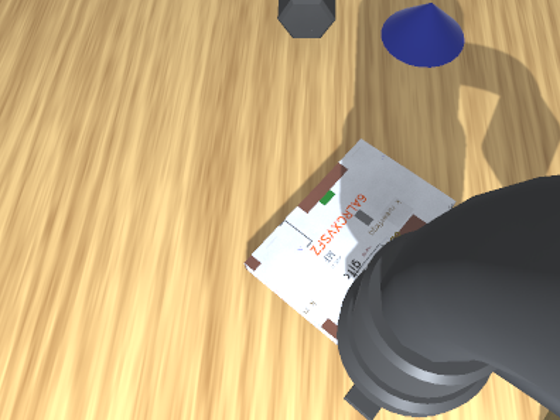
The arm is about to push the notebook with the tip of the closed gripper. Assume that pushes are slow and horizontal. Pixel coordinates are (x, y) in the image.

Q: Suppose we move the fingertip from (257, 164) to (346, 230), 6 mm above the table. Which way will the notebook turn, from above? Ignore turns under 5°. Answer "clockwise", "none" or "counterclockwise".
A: none
